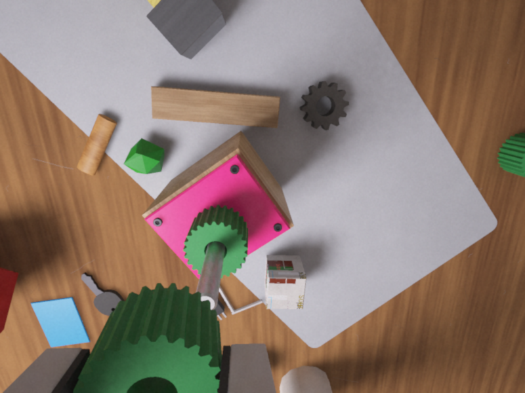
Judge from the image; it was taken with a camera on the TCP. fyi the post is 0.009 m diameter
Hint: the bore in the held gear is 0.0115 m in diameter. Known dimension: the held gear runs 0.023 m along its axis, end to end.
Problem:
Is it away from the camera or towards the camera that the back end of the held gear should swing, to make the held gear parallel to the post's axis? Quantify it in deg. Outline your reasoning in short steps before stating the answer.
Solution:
If it were straight, the held gear would be seen about 44° from end-on
It's seen about 36° from end-on
Its back end leans 44 - 36 = 8° towards the camera, so its leading end points away from the camera
=> 8° away
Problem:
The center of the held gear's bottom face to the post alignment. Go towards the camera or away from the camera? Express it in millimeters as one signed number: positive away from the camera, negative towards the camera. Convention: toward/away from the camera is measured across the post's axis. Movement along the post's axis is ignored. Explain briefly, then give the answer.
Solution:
Leading end at x=164, y=332, post at x=205, y=304
Gap along the axis ≈ 24.7 mm
Pushed straight on, it lands at x=181, y=283
Its miss has a component of 15.4 px towards the camera
Scale that way ≈ 2.24 px/mm
Offset = 15.4 / 2.24 = 6.9 mm
=> 6.9
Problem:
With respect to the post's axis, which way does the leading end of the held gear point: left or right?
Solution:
left
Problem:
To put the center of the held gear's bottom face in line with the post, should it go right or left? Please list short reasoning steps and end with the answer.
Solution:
Leading end at x=164, y=332, post at x=205, y=304
Gap along the axis ≈ 24.7 mm
Pushed straight on, it lands at x=181, y=283
Its miss has a component of 28.4 px left
Scale that way ≈ 2.7 px/mm
Offset = 28.4 / 2.7 = 10.5 mm
=> right
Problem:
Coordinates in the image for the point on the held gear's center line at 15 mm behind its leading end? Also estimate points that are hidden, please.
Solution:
x=157, y=370
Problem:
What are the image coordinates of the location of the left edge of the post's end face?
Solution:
x=196, y=302
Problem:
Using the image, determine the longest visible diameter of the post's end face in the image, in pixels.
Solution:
19
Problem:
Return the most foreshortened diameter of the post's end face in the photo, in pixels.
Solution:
15
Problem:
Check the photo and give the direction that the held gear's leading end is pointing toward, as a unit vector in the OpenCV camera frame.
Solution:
[-0.19, -0.22, 0.96]
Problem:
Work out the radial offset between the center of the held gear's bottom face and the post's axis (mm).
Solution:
12.6
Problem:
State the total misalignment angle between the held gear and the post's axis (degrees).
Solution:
10
